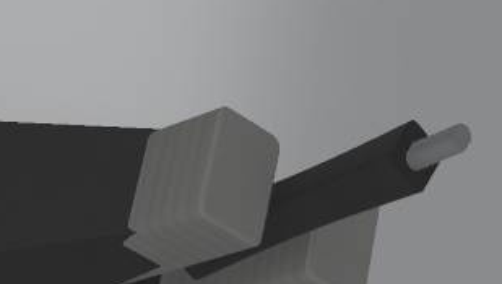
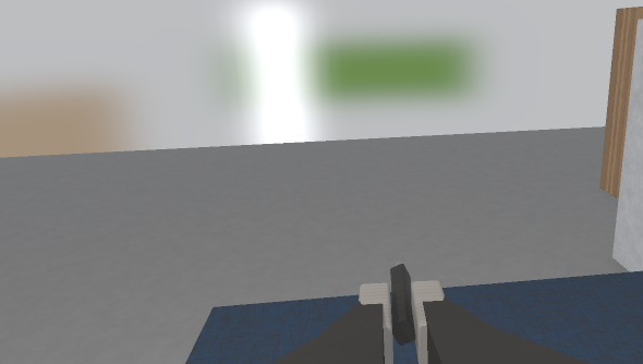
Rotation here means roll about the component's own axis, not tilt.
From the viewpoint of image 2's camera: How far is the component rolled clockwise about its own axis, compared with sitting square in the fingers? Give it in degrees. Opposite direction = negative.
-23.8
